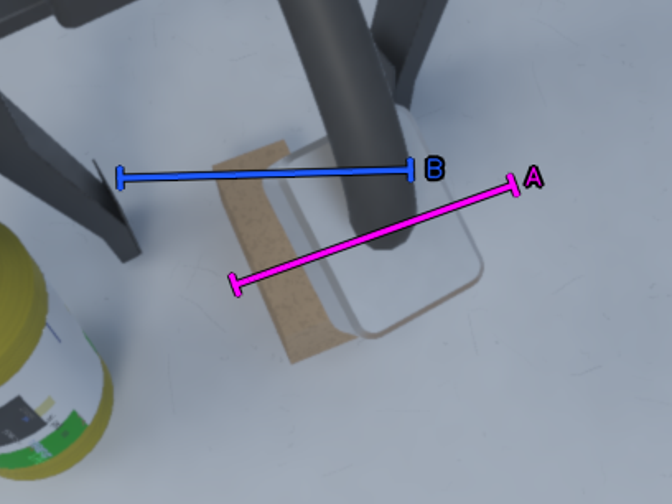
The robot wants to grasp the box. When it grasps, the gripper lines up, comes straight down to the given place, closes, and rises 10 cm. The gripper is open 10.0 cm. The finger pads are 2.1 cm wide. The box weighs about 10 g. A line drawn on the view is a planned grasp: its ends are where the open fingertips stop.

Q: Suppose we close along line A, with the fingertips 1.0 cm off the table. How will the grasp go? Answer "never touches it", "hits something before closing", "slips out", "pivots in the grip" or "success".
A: success
